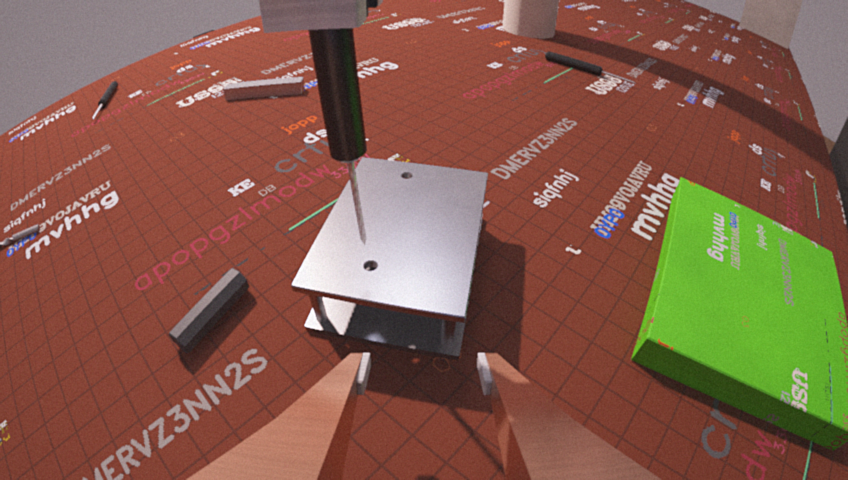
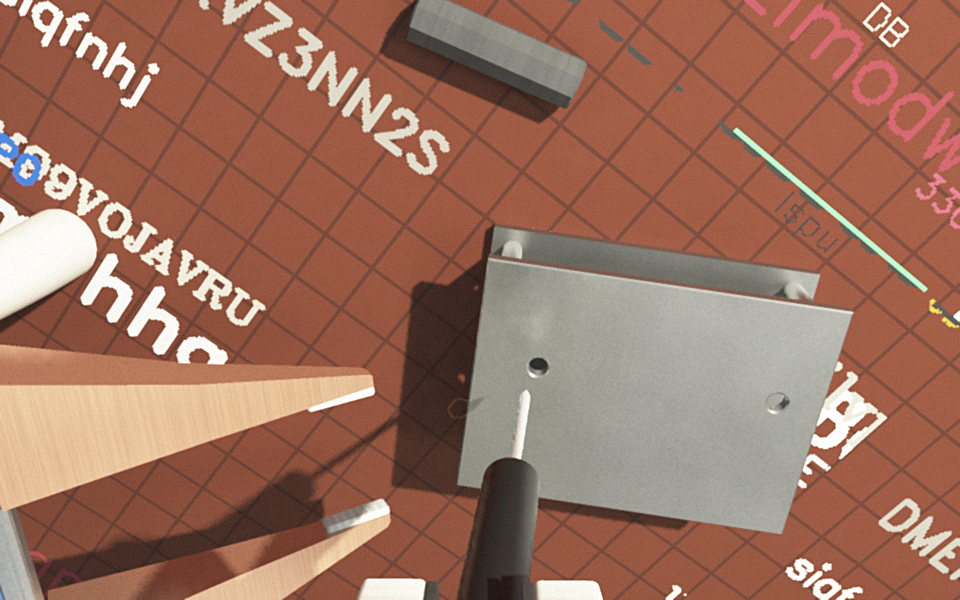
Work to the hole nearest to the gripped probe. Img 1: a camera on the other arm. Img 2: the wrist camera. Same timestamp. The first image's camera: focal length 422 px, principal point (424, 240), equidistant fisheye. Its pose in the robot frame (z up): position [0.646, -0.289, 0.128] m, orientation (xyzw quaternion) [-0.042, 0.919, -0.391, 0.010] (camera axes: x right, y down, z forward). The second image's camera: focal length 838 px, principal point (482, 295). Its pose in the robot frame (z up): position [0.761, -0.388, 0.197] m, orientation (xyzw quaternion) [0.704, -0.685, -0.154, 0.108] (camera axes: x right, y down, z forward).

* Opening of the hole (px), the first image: (370, 265)
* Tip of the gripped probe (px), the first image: (364, 244)
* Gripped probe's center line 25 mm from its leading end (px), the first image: (354, 187)
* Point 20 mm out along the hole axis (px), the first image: (366, 224)
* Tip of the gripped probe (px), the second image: (526, 390)
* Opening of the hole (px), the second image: (538, 367)
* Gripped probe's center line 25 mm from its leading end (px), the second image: (517, 445)
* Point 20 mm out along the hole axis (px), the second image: (537, 408)
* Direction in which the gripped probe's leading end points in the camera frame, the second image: [0.12, -0.33, 0.94]
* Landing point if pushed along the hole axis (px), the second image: (527, 364)
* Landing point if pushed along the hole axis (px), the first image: (367, 270)
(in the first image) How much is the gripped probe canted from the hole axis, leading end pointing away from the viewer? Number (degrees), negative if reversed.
+2
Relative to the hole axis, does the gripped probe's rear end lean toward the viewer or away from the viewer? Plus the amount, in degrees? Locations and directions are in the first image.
2° toward
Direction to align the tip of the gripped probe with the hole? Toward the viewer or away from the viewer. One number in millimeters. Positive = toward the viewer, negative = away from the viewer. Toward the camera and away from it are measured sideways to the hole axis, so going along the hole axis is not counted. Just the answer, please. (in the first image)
-2.4
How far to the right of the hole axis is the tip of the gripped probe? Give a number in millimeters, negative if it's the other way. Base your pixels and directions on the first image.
-1.2
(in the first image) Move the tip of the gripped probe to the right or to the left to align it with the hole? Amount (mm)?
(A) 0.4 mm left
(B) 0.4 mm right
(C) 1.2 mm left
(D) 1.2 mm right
D
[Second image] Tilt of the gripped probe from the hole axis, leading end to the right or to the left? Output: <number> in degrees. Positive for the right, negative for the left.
+3
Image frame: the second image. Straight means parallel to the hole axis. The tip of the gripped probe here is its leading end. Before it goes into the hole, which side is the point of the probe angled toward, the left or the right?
It's angled toward the right.
